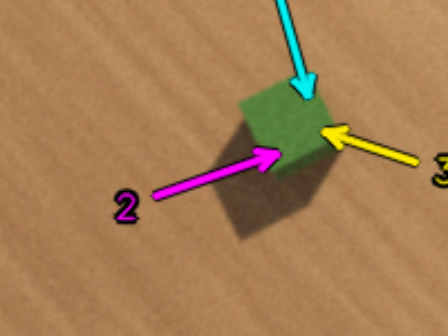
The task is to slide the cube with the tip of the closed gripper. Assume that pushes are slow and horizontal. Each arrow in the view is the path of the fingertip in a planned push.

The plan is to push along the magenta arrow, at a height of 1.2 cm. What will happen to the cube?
It slides, and turns counterclockwise by about 30° (seen from above).
